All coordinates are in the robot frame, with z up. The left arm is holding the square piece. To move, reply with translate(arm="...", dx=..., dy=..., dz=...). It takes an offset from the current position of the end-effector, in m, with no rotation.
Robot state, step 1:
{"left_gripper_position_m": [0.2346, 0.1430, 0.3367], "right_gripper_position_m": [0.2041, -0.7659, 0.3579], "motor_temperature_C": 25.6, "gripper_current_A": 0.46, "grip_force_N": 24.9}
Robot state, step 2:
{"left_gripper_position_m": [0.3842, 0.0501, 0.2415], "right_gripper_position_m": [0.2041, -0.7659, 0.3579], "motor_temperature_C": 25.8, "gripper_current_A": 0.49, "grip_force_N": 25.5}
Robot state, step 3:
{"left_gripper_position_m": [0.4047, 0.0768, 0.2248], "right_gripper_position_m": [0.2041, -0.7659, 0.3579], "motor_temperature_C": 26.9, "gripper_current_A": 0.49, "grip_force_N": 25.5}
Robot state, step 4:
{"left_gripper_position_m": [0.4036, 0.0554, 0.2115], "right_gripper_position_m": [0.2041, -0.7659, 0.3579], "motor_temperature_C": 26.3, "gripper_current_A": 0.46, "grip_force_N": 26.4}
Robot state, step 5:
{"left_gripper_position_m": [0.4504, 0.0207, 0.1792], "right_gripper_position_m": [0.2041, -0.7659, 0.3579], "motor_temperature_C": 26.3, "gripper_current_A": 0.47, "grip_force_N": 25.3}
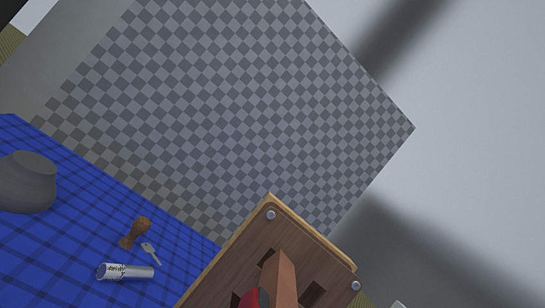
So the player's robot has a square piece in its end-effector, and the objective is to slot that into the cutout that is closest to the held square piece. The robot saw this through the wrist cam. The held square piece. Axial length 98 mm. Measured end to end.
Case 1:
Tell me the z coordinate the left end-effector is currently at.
0.1792 m
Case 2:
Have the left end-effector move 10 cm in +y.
translate(arm="left", dx=0.0000, dy=0.1000, dz=0.0000)
